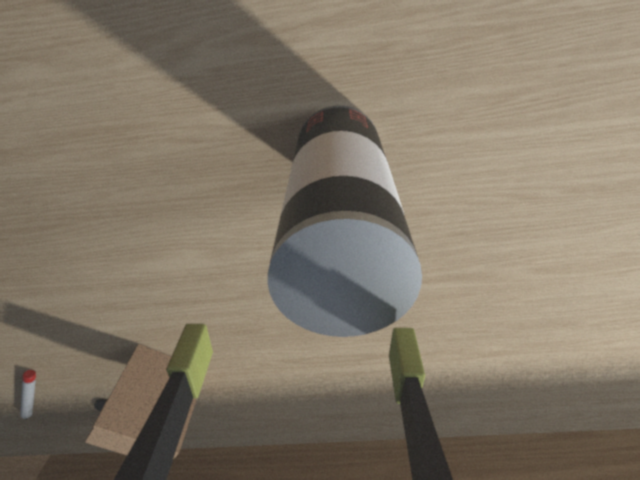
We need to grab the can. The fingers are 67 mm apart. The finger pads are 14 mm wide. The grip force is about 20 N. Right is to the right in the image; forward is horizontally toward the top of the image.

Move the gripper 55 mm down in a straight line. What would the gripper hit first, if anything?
The can
